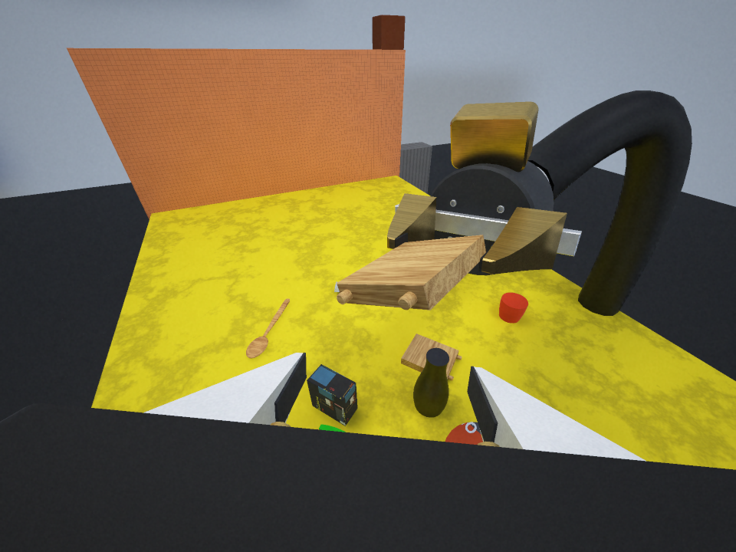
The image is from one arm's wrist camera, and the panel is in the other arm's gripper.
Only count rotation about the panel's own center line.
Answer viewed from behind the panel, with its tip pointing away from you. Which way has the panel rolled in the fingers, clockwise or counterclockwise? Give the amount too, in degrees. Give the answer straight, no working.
clockwise, 16 degrees

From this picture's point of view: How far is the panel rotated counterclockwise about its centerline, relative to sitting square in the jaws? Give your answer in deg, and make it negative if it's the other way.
16
